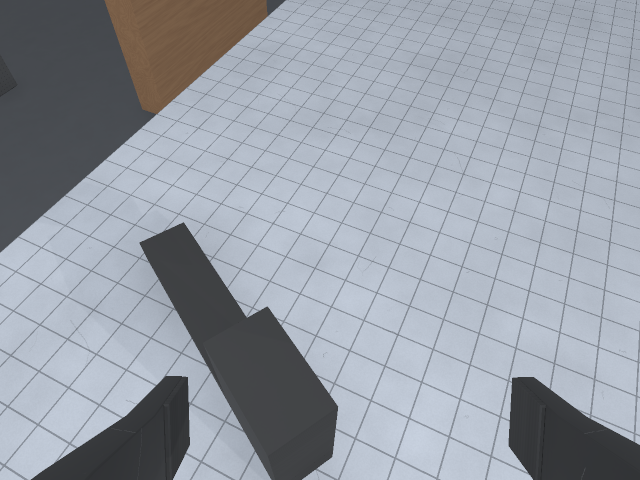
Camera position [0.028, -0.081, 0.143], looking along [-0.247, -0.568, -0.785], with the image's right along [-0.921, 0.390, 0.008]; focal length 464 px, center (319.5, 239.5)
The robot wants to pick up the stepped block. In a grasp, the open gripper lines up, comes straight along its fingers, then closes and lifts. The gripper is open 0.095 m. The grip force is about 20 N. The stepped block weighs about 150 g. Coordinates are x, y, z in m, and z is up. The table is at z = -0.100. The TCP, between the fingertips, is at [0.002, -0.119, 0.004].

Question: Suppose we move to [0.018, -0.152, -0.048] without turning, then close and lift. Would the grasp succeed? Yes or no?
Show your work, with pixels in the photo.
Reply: Open fingertips: [158, 393] and [387, 393]
Their height above the table: 0.052 m
Way in: clear.
The fingers overlap it by 0.035 m from their tips.
Width at the pads: 0.048 m
Once gripped, the pads press on it head-on.
Weight: about 150 g
Center of mass: [246, 366]
The pads can hold that.
Answer: Yes
